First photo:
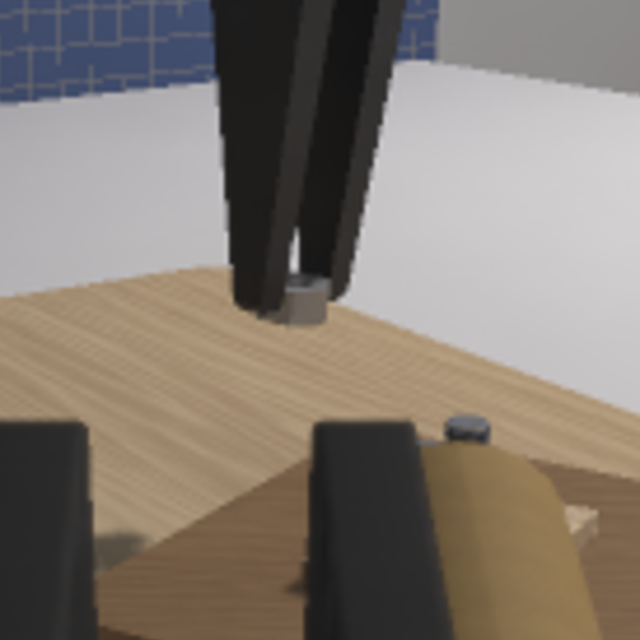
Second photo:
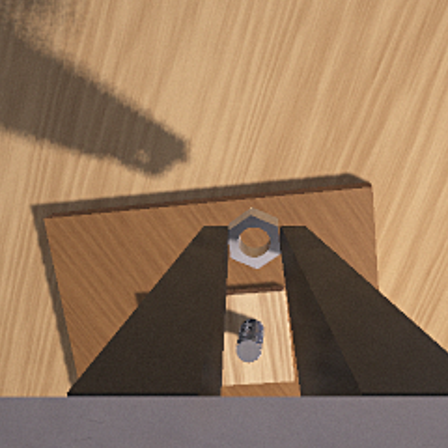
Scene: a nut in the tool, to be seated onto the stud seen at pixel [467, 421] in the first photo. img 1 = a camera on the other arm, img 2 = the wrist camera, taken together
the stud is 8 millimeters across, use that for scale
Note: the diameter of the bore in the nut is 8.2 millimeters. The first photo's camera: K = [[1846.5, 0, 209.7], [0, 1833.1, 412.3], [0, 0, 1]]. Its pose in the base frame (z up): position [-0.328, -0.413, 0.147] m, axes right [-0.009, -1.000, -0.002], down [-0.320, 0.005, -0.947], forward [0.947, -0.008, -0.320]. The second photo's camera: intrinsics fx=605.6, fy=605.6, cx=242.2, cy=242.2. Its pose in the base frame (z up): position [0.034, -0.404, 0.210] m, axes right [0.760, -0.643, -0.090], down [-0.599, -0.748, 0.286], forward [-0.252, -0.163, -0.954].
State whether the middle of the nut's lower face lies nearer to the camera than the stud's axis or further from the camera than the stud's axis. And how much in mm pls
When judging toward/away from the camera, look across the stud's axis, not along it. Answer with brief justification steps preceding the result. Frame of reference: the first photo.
The first photo: leading end at (290, 316), stud at (467, 421)
The second photo: leading end at (255, 233), stud at (248, 351)
Let g be the gap along the axis, d the offset away from the first photo's camera, and s the offset to the right in the first photo
s ≈ -31.7 mm
In the first photo it looks 17.9 mm out along the axis: 0.95 g + 0.32 d + 0.02 s = 17.9
In the second photo it looks -30.7 mm out along the axis: 0.46 g - 0.61 d + 0.65 s = -30.7
Solving: g = 11.1 mm, d = 24.9 mm
=> Further, 24.9 mm
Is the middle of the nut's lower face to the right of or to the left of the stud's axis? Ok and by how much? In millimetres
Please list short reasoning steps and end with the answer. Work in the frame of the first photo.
Leading end at (290, 316), stud at (467, 421)
Gap along the axis ≈ 11.0 mm
Pushed straight on, it lands at (289, 373)
Its miss has a component of 179.2 px to the left
Scale that way ≈ 5.65 px/mm
Offset = 179.2 / 5.65 = 31.7 mm
=> Left, 31.7 mm
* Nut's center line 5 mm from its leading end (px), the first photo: (292, 290)
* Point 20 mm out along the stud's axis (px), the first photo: (472, 309)
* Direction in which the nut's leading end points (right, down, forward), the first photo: [-0.08, 0.94, 0.34]
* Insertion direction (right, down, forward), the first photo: [0.00, 0.95, 0.32]
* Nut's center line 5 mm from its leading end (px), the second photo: (254, 240)
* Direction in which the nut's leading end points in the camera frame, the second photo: [0.06, -0.36, 0.93]
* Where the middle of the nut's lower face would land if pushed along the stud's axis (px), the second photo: (257, 222)
